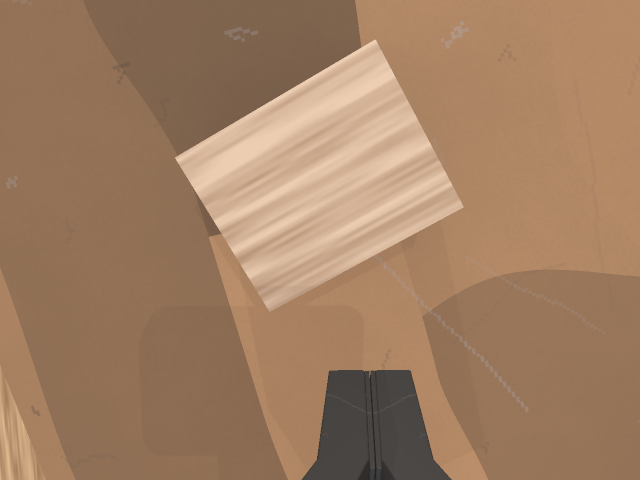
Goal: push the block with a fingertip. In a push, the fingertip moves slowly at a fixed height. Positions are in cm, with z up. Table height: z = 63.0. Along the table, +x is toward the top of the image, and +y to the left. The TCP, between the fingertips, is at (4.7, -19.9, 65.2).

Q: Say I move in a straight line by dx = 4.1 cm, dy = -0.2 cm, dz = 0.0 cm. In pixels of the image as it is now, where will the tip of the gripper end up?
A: (381, 193)

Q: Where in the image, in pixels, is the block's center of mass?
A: (321, 170)

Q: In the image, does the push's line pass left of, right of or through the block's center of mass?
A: Right of it

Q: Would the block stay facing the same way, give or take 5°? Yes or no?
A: No

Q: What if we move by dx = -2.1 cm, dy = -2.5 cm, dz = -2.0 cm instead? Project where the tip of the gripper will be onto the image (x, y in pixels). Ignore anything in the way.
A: (466, 435)

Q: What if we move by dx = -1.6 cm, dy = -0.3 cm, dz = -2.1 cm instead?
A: (377, 413)
